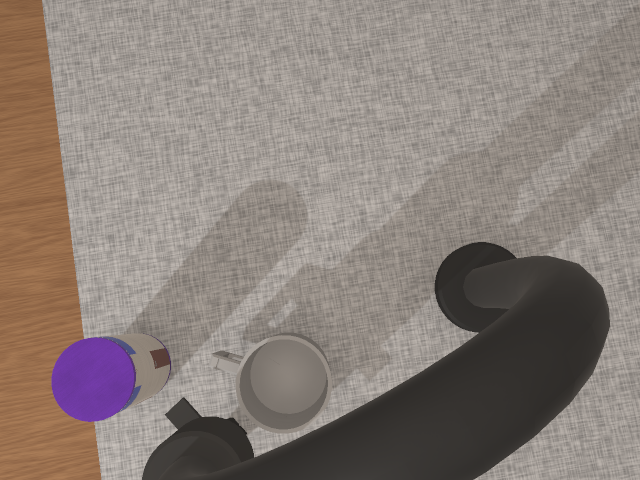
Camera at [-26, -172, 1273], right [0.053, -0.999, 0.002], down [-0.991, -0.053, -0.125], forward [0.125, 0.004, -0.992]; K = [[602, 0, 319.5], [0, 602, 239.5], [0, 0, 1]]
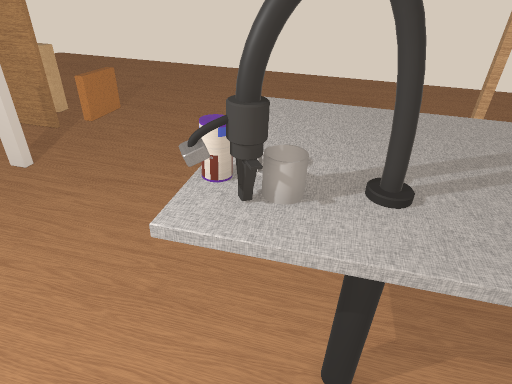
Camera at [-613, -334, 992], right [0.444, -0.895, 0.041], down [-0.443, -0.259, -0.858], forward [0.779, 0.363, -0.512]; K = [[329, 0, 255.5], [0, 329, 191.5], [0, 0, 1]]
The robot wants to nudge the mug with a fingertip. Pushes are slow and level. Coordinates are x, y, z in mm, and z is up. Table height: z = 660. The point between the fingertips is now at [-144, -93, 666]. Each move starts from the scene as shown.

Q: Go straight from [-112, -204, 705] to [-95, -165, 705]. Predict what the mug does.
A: It slides along with almost no turn.

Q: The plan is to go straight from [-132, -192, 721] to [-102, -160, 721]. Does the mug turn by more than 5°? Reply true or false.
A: false

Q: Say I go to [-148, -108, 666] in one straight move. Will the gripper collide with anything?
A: No.

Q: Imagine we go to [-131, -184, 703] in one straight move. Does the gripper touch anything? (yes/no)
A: yes

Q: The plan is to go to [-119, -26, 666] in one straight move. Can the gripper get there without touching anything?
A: No.
